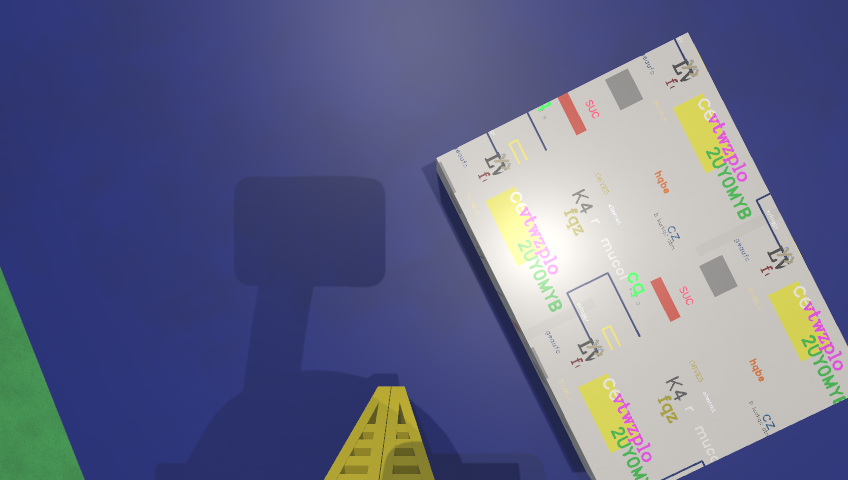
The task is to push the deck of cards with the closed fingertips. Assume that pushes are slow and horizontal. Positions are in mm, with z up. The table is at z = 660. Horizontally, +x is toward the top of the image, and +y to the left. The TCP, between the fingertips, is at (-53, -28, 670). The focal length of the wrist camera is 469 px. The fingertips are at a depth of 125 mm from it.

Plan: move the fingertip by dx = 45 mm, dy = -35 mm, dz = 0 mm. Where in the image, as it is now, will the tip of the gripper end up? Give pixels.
(521, 231)

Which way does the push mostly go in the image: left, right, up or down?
up

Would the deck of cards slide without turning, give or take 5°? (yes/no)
no
